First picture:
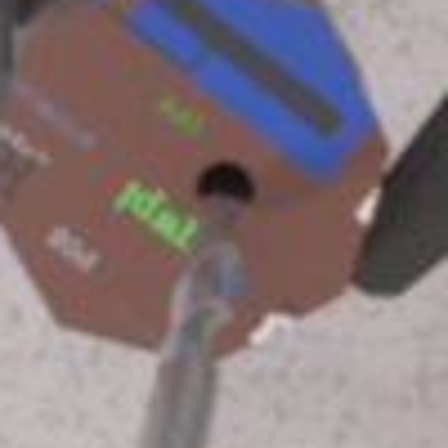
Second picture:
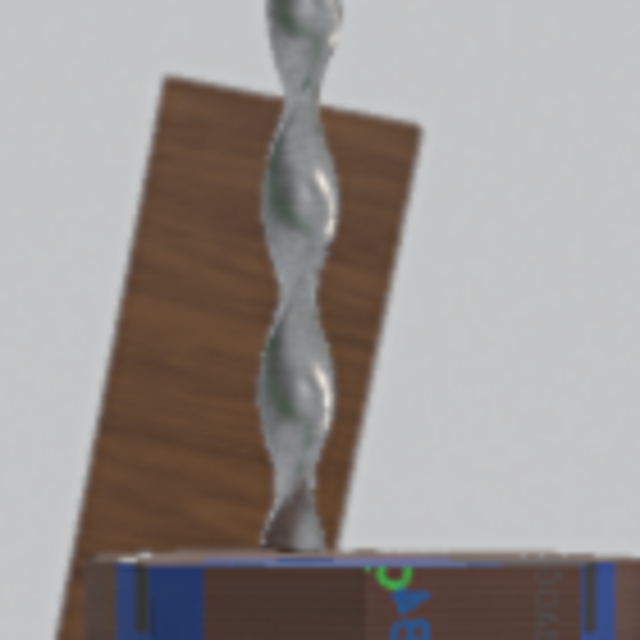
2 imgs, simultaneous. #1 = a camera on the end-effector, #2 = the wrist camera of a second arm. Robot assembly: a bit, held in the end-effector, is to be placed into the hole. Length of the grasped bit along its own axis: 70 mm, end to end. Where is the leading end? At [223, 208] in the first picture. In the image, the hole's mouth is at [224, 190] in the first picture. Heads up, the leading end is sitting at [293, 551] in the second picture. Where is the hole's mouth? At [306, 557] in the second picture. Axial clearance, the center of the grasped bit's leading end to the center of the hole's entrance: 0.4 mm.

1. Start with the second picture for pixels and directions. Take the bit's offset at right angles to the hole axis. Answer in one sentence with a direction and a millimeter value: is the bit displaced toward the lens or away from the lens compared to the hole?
It is displaced 1.2 mm away from the lens.

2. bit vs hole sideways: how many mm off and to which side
0.8 mm, left

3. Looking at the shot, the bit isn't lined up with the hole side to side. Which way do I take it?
Right

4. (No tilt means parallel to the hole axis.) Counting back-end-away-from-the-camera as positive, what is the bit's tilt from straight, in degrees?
7 degrees

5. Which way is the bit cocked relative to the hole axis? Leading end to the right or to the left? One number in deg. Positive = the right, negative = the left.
-1

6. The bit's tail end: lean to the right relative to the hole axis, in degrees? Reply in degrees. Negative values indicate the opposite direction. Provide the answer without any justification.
1
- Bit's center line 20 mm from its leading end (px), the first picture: [206, 290]
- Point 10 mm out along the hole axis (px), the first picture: [227, 219]
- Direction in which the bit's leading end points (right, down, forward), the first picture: [0.12, -0.38, 0.92]
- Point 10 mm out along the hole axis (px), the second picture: [306, 396]
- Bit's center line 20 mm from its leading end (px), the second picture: [299, 235]
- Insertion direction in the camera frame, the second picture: [0.00, 1.00, 0.08]
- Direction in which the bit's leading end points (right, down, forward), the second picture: [-0.02, 1.00, -0.05]
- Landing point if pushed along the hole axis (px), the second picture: [293, 557]
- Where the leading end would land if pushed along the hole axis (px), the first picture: [223, 207]

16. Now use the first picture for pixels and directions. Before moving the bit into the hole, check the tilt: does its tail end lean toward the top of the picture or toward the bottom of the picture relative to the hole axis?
Down

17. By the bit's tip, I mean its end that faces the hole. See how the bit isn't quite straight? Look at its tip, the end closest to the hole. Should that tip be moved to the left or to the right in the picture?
Left

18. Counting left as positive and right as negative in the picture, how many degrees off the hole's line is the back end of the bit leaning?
5°
